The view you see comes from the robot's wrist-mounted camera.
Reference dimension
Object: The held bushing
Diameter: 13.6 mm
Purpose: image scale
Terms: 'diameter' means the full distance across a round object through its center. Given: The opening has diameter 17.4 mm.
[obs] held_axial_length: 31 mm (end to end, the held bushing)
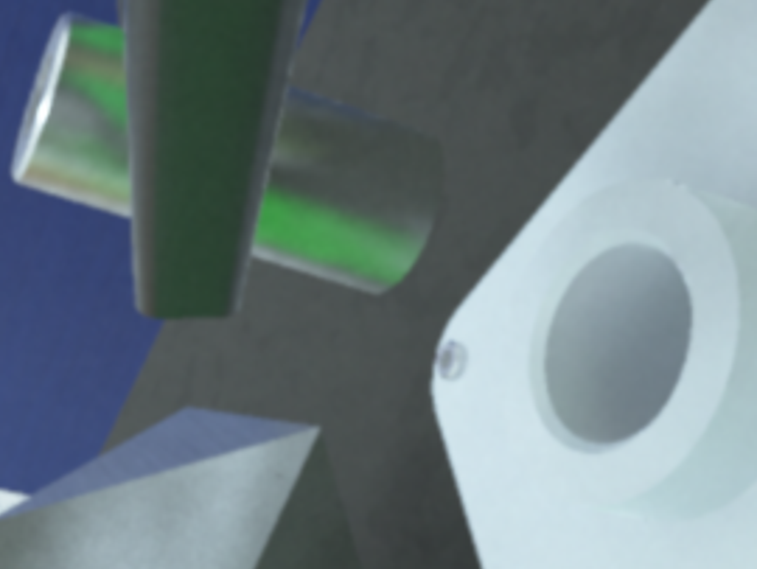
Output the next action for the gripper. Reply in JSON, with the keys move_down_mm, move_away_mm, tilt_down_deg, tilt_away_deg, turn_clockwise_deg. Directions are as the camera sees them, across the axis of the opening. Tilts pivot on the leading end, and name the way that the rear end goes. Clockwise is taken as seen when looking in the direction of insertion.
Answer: {"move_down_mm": 5.9, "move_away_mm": -1.3, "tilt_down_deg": 3, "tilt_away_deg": -4, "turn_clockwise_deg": 0}
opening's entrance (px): (602, 340)
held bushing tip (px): (398, 212)
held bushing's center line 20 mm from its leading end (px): (167, 137)
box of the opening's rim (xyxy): [535, 240, 681, 442]
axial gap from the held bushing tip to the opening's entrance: 21 mm
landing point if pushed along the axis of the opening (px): (613, 270)
